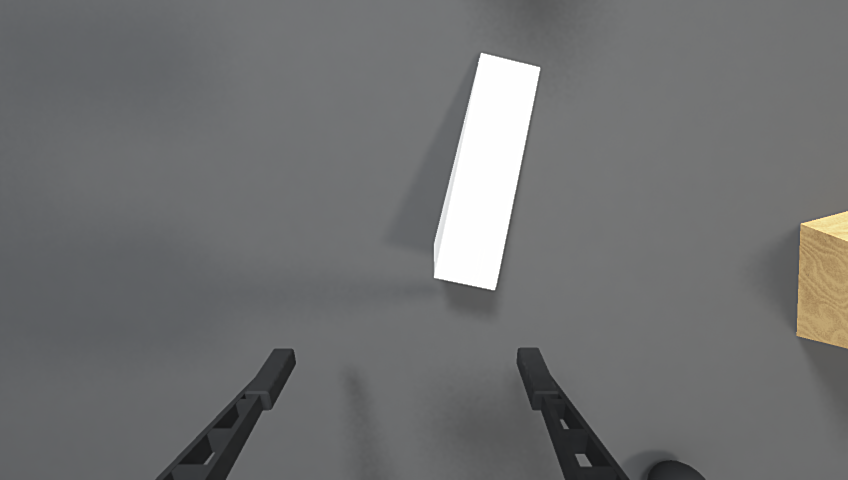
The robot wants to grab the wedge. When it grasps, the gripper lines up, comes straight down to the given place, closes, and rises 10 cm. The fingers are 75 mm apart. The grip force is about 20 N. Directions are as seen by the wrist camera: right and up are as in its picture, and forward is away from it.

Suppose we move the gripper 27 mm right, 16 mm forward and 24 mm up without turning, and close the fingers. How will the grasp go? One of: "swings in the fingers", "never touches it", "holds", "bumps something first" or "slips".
slips

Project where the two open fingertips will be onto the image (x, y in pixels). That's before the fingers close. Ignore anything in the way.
[380, 281] and [577, 279]

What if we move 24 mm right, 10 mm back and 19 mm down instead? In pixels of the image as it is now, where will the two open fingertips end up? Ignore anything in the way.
[361, 425] and [603, 425]
